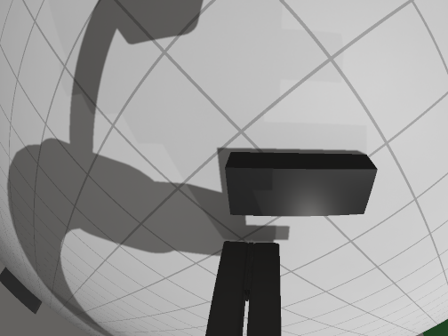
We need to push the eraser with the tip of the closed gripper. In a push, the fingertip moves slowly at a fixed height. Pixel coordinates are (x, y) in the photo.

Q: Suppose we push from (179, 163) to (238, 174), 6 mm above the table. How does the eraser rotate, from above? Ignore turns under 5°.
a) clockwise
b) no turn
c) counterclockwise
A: b
